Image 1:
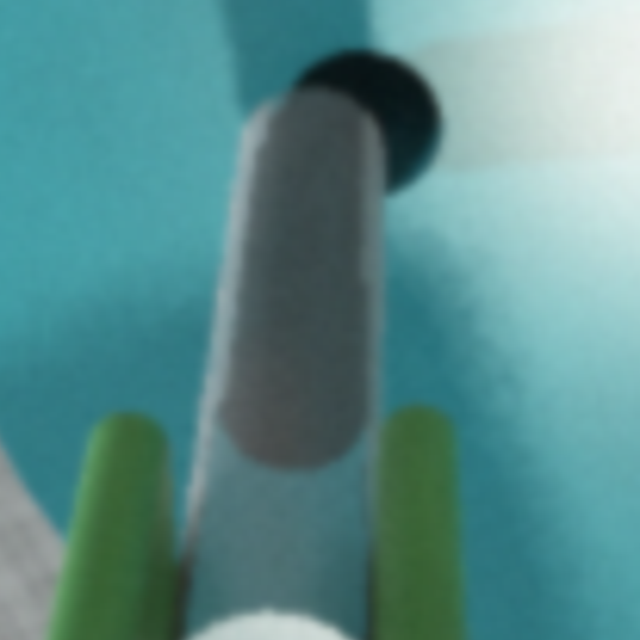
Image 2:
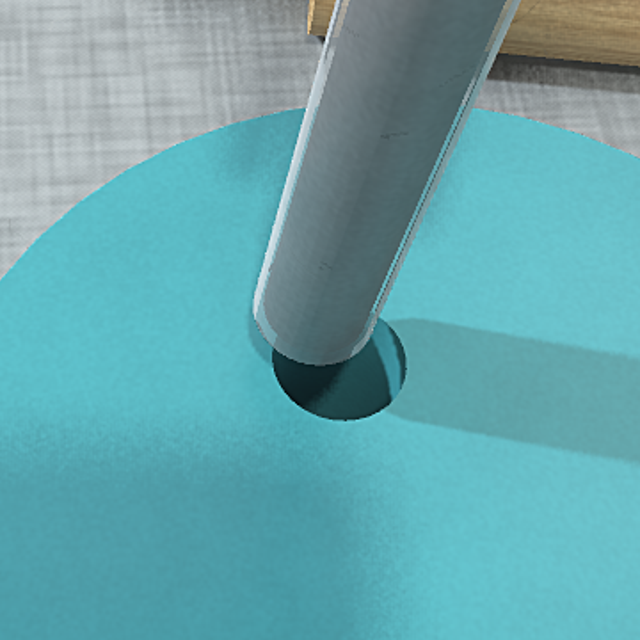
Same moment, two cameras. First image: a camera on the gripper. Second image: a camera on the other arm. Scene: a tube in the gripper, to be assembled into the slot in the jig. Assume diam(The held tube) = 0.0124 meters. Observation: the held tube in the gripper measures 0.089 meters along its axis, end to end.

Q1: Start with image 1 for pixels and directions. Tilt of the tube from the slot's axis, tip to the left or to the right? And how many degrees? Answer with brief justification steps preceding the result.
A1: Tip at (311, 152)
50 mm back along its center line: (293, 407)
If it were straight, that would be at (248, 409)
The difference has a component of 43.9 px to the right
At about 14.54 px/mm, that's 43.9 / 14.54 = 3.0 mm
Its back end leans asin(3.0 / 50) = 3° that way, so its tip points to the left
Final answer: 3 deg left
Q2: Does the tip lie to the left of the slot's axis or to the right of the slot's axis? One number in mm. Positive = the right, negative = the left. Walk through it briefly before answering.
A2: Tip at (311, 152), slot at (362, 125)
Gap along the axis ≈ 6.9 mm
Pushed straight in, it lands at (318, 124)
Its miss has a component of 43.0 px to the left
Scale that way ≈ 11.43 px/mm
Offset = 43.0 / 11.43 = 3.8 mm
Final answer: -3.8
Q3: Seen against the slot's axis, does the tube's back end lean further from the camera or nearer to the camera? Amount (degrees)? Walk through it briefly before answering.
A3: Tip at (311, 152)
50 mm back along its center line: (293, 407)
If it were straight, that would be at (248, 409)
The difference has a component of 10.2 px nearer to the camera
At about 12.82 px/mm, that's 10.2 / 12.82 = 0.8 mm
Its back end leans asin(0.8 / 50) = 1° that way, so its tip points further from the camera
Final answer: 1 deg nearer
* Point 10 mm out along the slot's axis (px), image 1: (354, 166)
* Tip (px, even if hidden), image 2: (312, 315)
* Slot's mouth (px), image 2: (339, 360)
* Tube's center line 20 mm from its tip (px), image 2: (352, 204)
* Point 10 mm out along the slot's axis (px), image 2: (353, 311)
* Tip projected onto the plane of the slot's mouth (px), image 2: (304, 348)
